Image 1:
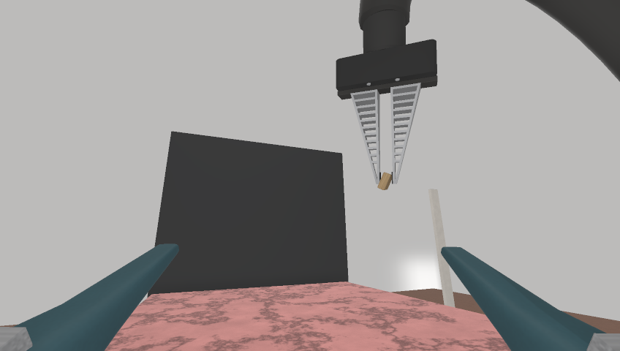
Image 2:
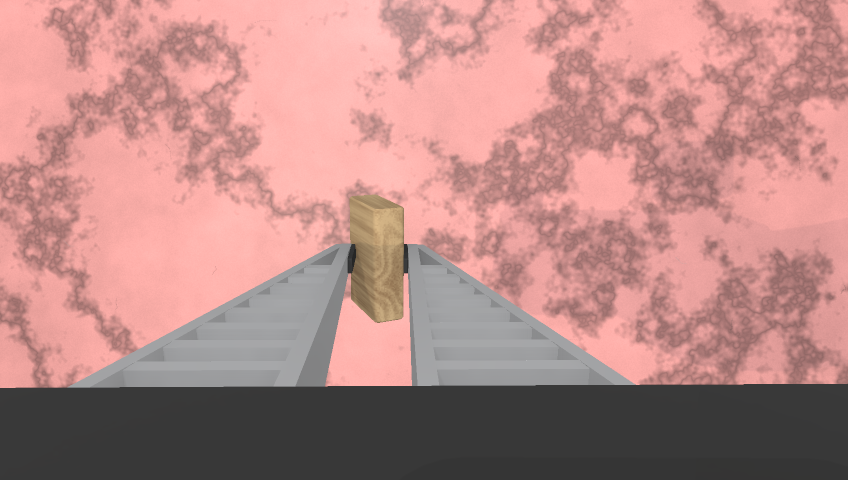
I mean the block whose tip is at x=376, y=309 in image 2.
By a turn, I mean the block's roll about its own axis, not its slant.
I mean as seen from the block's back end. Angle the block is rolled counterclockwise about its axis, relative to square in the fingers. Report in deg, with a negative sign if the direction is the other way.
23

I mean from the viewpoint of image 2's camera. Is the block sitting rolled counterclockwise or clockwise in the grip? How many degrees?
23 degrees counterclockwise
